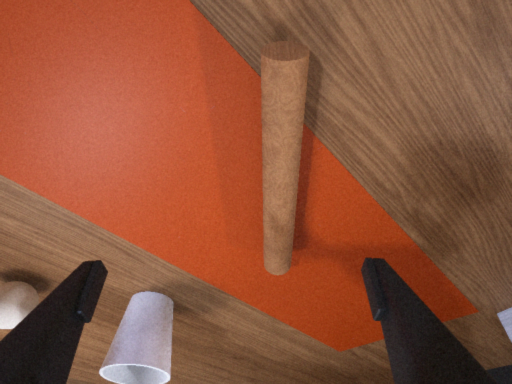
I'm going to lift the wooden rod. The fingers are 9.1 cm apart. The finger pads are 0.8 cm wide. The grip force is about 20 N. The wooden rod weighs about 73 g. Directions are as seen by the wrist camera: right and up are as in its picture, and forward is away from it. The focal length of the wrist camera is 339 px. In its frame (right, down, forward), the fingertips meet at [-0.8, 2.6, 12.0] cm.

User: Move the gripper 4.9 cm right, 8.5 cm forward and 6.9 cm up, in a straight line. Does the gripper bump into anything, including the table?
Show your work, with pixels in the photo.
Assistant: Path of the gripper's tip: [233, 264] to [323, 120]
Height above the table: 13.5 cm to 2.7 cm
Nothing is in the way.
Answer: No.
